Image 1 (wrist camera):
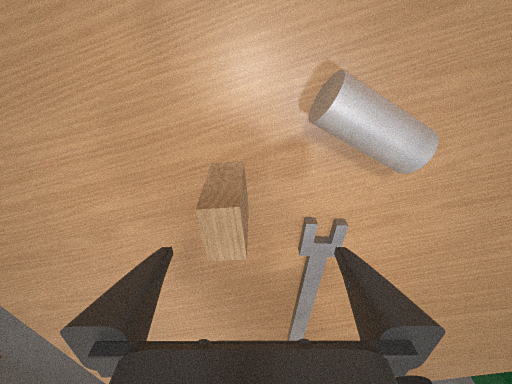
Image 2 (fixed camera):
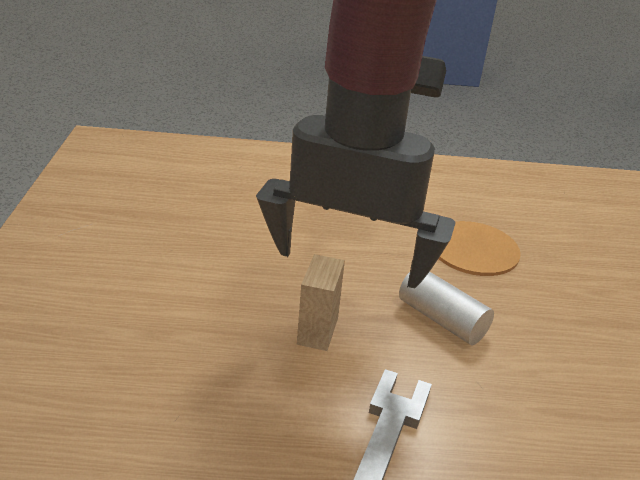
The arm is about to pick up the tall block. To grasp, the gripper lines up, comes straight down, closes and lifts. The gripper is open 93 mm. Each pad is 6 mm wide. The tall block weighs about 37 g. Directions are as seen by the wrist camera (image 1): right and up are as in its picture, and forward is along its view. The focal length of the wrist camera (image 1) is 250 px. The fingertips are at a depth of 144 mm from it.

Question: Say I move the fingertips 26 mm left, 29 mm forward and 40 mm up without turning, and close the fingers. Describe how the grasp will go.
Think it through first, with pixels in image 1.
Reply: Open fingertips: (149, 181) and (283, 181)
Their height above the table: 23 mm
Way in: clear.
The fingers overlap it by 37 mm from their tips.
Width at the pads: 25 mm
Once gripped, the pads press on it about 5° from head-on.
Weight: about 37 g
Center of mass: (227, 207), 17 mm horizontally from the middle of where it's gripped
The pads can hold that.
Answer: It's held firmly, and lifts cleanly.

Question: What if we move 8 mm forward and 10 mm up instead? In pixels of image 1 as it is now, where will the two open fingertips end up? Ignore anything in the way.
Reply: (176, 229) and (330, 229)

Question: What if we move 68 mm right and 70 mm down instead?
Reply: (292, 372) and (453, 371)

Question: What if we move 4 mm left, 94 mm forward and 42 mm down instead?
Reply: (201, 271) and (299, 271)

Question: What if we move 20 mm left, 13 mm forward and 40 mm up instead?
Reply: (148, 180) and (296, 181)

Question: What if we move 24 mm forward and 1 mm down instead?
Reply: (184, 243) and (323, 243)

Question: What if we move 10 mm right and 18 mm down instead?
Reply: (189, 280) and (351, 280)

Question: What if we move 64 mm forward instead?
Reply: (198, 232) and (311, 232)
